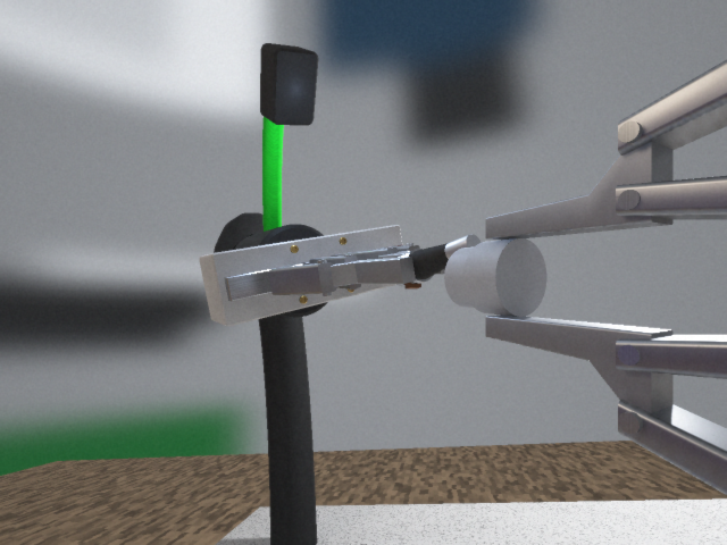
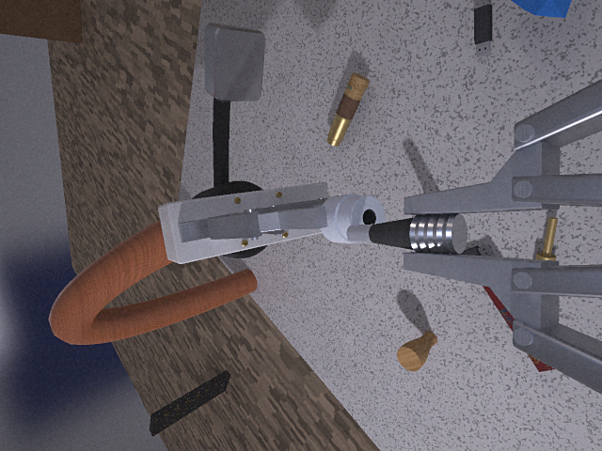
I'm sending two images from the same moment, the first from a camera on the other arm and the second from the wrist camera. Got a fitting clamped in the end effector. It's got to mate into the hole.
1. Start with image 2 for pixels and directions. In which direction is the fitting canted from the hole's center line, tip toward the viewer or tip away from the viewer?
toward

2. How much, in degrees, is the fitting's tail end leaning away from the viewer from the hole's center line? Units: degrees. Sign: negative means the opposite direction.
12.4

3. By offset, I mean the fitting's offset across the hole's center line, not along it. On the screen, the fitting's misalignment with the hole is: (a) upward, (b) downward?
(b) downward

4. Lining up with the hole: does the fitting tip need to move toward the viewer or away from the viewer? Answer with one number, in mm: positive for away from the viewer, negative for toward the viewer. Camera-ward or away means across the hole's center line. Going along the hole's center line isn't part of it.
11.3

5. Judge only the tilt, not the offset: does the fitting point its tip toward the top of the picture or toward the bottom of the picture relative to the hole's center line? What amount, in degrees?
0.1 degrees down
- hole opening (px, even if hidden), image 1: (465, 277)
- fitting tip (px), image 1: (474, 244)
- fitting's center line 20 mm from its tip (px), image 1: (439, 257)
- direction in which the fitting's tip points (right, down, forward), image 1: [0.49, -0.21, -0.85]
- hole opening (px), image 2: (369, 217)
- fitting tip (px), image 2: (351, 233)
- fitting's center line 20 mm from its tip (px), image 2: (391, 233)
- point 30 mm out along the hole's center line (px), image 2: (422, 215)
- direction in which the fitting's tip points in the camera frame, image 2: [-0.69, 0.01, 0.72]
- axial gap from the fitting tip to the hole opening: 1.0 mm
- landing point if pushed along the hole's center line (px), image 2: (350, 233)
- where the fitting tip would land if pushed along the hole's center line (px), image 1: (476, 243)

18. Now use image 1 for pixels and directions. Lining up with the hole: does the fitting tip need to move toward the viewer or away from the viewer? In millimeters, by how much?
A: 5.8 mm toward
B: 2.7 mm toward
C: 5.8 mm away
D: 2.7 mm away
A
